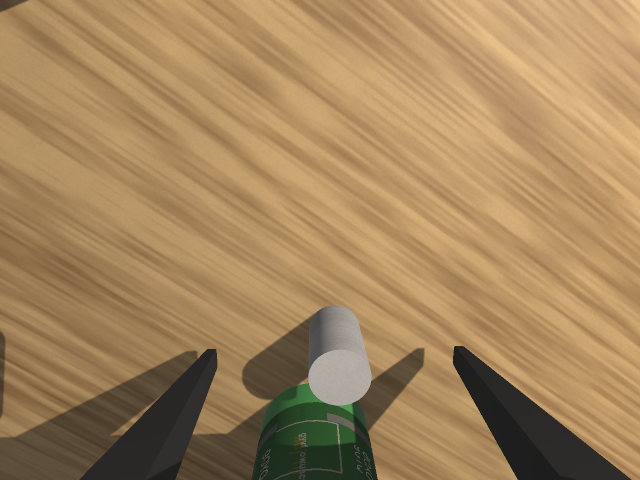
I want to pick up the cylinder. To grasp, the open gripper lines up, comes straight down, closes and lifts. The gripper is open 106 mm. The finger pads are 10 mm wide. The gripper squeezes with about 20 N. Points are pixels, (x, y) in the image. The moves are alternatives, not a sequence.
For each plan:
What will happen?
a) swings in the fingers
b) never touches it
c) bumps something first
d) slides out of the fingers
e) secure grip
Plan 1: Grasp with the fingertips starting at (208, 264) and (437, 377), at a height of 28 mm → d
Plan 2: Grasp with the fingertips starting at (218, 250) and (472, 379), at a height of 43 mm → b
